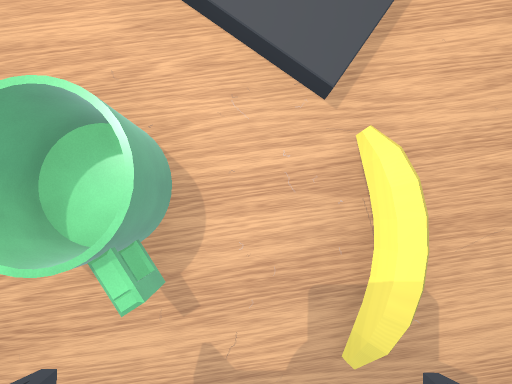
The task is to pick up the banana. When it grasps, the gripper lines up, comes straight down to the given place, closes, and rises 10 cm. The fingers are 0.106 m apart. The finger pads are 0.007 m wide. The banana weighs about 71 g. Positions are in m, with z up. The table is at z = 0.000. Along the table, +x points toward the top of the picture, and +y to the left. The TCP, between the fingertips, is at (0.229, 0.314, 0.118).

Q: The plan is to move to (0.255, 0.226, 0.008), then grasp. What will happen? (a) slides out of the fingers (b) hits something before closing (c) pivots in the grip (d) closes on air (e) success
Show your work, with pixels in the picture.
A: Open fingertips: (303, 246) and (479, 249)
Their height above the table: 0.008 m
Way in: clear.
The fingers overlap it by 0.020 m from their tips.
Width at the pads: 0.032 m
Once gripped, the pads press on it head-on.
Weight: about 71 g
Center of mass: (391, 248), 0.006 m horizontally from the middle of where it's gripped
The pads can hold that.
Answer: e

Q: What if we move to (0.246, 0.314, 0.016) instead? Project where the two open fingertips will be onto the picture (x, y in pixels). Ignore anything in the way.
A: (150, 264) and (336, 267)

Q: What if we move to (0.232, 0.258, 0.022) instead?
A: (250, 290) and (440, 293)

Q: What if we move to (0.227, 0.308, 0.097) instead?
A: (108, 355) and (412, 358)

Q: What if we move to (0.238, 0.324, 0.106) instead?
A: (47, 334) and (377, 338)

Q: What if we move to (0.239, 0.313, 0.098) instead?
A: (91, 323) and (398, 327)
